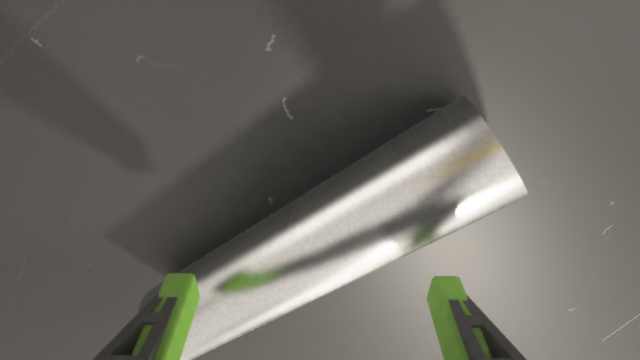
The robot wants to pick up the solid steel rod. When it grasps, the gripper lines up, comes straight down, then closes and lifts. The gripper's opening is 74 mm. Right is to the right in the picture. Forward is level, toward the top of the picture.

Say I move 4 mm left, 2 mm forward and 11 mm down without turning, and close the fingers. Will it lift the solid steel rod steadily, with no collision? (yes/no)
no
